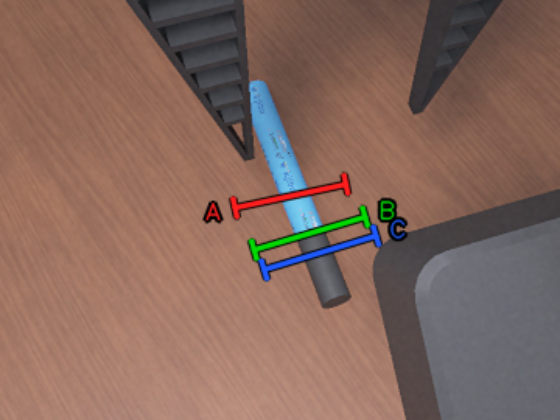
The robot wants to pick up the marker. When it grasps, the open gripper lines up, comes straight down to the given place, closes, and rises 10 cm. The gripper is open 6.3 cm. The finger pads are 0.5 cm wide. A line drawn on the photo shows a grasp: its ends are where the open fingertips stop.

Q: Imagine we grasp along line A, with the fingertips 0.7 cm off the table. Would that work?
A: Yes
